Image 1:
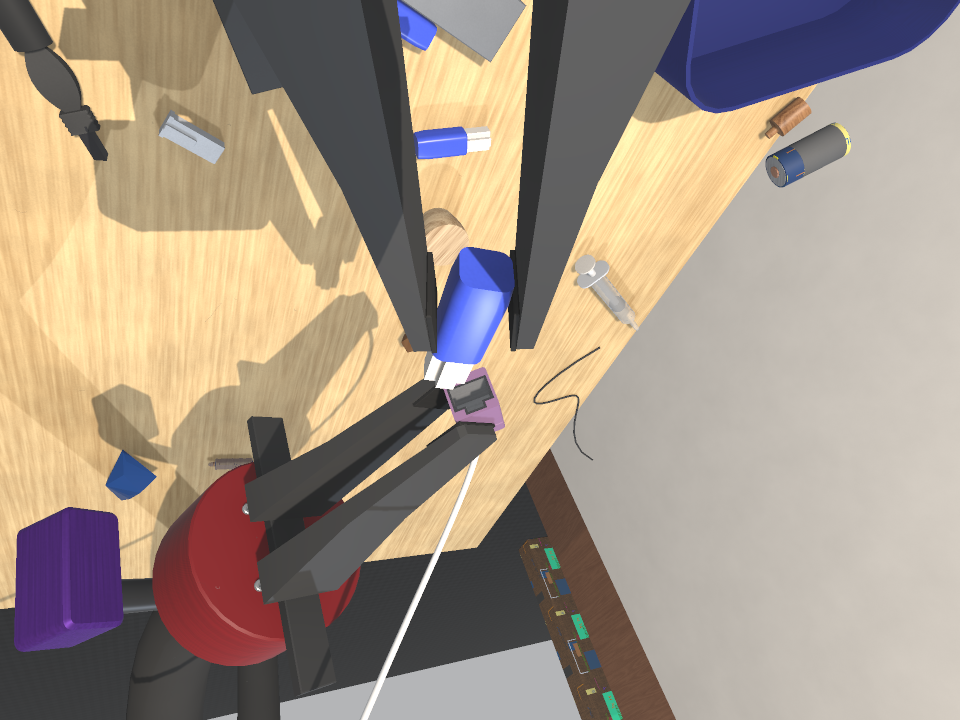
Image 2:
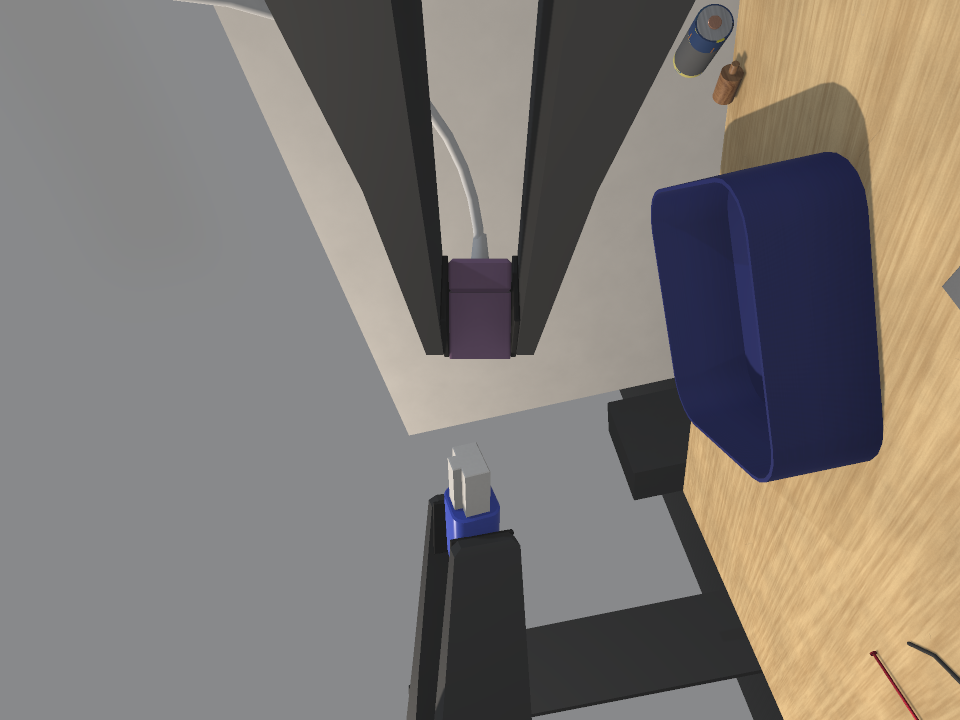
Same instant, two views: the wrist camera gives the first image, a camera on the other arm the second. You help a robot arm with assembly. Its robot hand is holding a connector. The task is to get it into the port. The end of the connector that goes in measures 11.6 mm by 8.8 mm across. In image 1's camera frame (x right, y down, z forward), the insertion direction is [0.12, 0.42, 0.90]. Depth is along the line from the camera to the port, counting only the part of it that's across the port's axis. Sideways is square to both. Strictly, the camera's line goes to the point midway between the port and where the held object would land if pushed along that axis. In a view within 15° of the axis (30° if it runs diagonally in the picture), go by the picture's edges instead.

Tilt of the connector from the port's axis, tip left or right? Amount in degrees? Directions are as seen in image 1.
left, 24°
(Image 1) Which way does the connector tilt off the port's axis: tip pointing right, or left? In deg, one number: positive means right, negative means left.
-24
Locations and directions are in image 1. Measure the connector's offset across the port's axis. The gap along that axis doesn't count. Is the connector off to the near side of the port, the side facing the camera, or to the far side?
near
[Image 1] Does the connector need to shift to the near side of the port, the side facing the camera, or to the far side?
far
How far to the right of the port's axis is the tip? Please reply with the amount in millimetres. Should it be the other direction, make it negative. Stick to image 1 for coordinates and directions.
-4.9
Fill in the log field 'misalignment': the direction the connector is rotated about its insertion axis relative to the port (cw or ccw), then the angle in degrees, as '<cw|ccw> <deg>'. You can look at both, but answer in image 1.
cw 18
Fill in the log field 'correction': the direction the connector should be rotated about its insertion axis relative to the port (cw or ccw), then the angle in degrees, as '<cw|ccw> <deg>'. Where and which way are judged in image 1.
ccw 18
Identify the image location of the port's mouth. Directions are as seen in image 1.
(470, 393)
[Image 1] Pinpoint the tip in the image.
(444, 372)
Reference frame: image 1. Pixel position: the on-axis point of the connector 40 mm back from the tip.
(481, 281)
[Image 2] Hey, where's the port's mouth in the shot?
(479, 353)
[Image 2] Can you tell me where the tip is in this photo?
(470, 458)
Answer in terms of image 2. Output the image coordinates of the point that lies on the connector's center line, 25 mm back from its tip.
(472, 523)
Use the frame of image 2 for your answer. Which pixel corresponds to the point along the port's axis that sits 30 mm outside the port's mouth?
(479, 465)
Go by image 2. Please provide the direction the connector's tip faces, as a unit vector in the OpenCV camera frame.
[-0.01, -0.83, -0.56]
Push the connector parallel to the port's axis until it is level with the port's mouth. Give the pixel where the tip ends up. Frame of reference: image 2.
(470, 357)
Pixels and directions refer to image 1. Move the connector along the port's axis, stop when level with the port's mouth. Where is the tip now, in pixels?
(458, 405)
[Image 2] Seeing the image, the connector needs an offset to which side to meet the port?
The right
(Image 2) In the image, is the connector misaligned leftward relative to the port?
Yes
